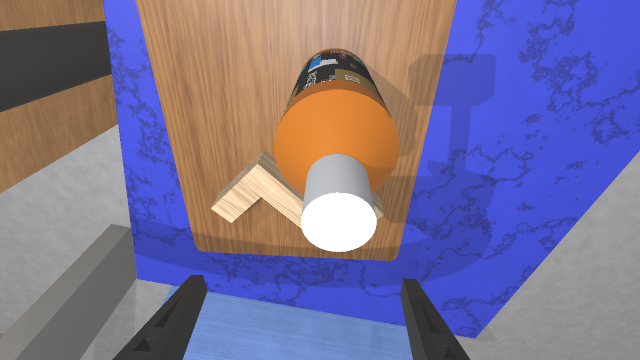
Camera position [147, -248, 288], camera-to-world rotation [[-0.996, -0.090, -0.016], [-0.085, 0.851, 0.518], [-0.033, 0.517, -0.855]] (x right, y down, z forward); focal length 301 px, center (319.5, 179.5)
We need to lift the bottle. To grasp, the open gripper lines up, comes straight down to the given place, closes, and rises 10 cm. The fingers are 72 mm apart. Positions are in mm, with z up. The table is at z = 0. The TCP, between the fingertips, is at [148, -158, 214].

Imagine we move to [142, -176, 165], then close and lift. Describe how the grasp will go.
It's held firmly, and lifts cleanly.
